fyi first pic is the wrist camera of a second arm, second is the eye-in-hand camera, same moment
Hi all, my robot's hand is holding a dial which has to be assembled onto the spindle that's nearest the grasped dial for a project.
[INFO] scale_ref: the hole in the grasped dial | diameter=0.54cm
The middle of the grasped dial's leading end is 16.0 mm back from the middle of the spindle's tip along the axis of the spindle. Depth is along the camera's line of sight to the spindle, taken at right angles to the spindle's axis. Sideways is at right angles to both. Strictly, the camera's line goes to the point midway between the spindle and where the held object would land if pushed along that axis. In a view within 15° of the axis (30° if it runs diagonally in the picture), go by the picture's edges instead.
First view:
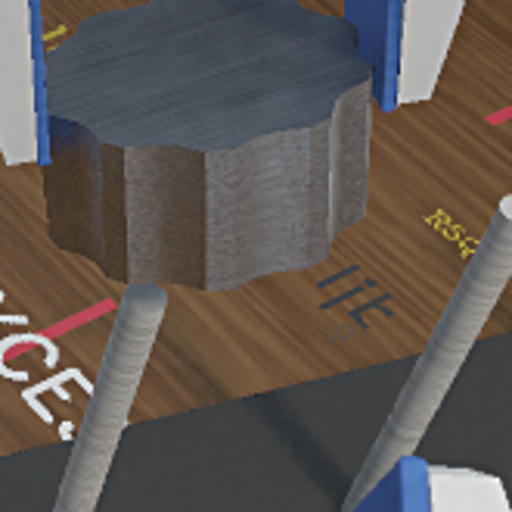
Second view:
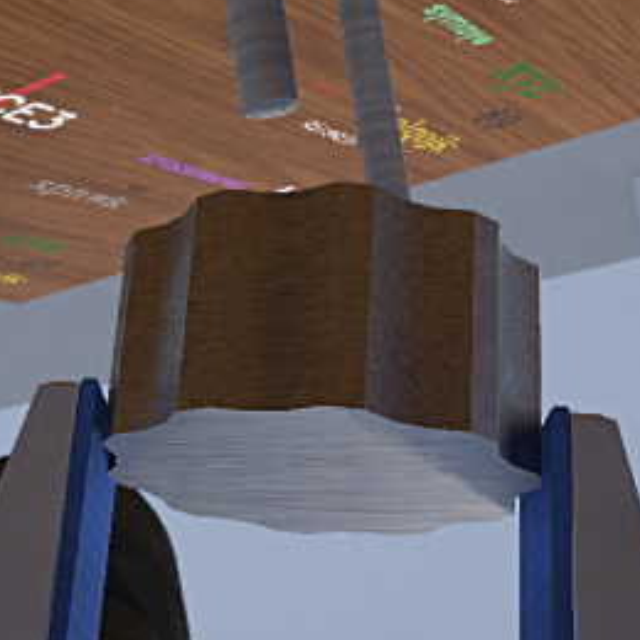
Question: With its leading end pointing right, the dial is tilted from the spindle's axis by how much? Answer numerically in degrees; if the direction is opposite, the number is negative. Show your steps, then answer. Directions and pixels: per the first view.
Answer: Leading end at (200, 201)
10 mm back along its center line: (199, 124)
If it were straight, that would be at (223, 135)
The difference has a component of 26.5 px left
At about 9.52 px/mm, that's 26.5 / 9.52 = 2.8 mm
Its rear end leans asin(2.8 / 10) = 16° that way, so its leading end points right
Answer: 16
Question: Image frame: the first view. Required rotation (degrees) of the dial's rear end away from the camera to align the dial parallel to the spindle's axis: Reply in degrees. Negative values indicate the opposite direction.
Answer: -8
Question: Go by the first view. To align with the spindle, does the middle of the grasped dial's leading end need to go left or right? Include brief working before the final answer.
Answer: Leading end at (200, 201), spindle at (145, 296)
Gap along the axis ≈ 16.0 mm
Pushed straight on, it lands at (166, 296)
Its miss has a component of 19.4 px right
Scale that way ≈ 8.72 px/mm
Offset = 19.4 / 8.72 = 2.2 mm
Answer: Left
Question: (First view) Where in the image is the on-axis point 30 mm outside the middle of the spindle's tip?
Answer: (210, 108)
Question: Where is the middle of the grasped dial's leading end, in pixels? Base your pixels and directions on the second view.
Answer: (326, 283)
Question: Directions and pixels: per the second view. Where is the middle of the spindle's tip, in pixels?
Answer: (270, 108)
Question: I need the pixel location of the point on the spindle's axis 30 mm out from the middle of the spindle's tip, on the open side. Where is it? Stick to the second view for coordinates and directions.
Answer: (321, 452)
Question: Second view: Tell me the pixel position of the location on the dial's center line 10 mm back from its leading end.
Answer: (319, 394)
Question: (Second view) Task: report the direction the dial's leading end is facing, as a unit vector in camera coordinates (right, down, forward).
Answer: [0.10, -0.93, 0.36]
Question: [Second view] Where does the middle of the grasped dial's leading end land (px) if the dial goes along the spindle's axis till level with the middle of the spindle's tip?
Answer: (298, 103)
